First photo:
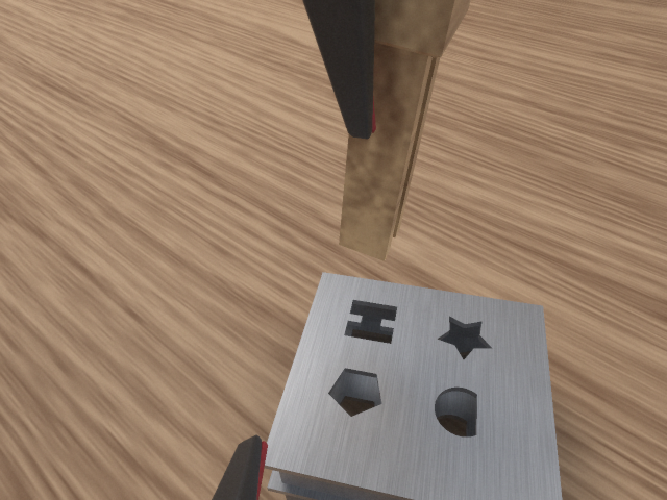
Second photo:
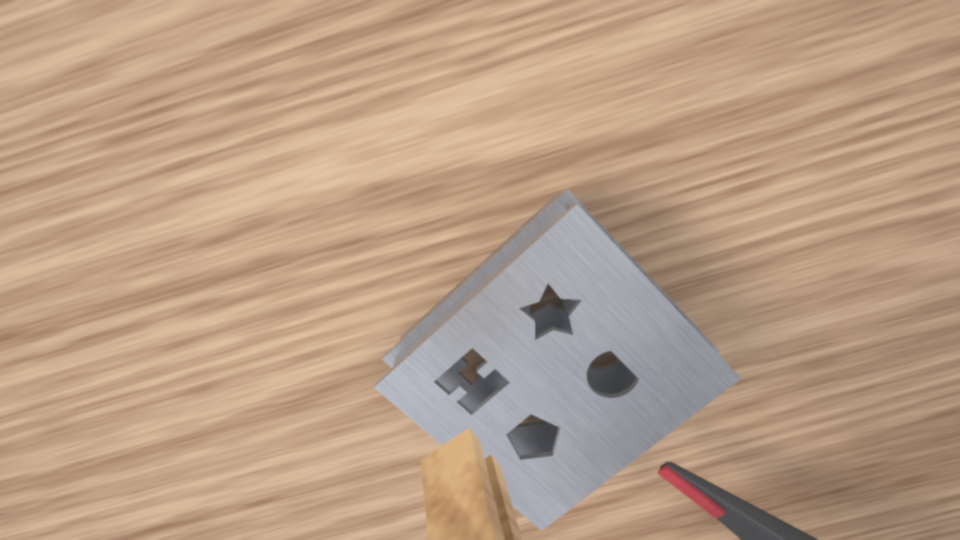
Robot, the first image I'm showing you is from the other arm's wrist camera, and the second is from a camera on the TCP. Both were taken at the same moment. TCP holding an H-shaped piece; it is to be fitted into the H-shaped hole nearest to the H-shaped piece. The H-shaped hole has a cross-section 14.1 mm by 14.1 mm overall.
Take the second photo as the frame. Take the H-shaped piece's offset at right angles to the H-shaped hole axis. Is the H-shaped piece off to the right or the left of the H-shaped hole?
It's off to the left.

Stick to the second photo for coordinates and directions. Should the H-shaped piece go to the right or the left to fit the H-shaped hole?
It should go to the right.

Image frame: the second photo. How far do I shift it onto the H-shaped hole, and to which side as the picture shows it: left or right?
2.2 mm to the right

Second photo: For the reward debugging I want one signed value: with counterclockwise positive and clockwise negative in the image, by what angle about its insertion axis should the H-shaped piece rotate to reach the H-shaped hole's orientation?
10.6°

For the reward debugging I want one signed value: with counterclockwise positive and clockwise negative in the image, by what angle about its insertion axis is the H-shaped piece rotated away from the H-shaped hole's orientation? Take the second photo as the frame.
-10.6°

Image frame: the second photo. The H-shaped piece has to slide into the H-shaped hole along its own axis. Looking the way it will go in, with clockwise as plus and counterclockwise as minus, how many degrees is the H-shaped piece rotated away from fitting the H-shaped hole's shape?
+10.6°

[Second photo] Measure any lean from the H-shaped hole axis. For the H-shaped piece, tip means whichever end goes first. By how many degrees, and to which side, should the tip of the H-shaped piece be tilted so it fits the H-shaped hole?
7.8° to the right
